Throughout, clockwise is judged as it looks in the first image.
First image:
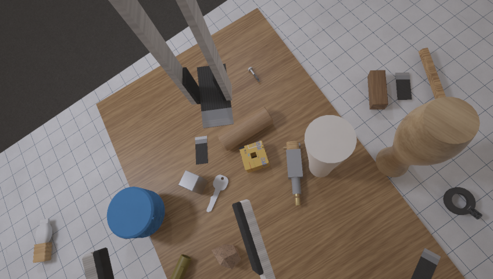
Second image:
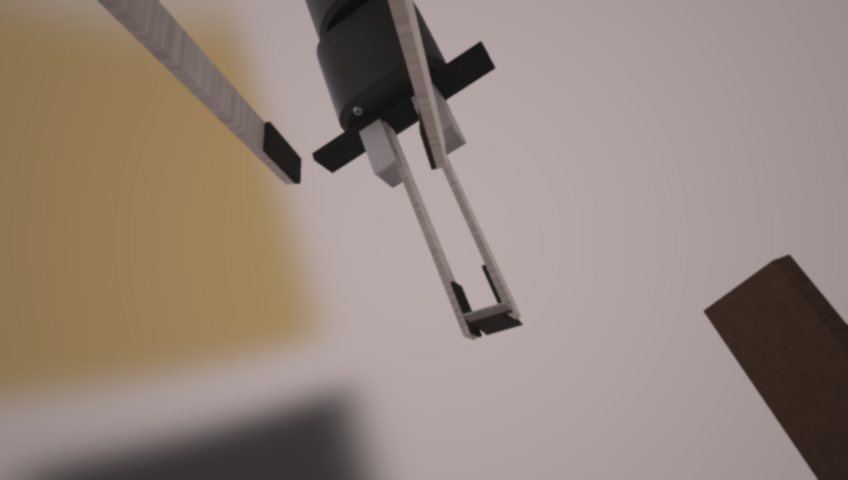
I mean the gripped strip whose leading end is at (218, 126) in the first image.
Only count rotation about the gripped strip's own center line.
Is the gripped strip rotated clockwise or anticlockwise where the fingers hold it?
clockwise

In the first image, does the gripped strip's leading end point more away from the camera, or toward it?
toward

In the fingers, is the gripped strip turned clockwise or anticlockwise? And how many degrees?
8° clockwise
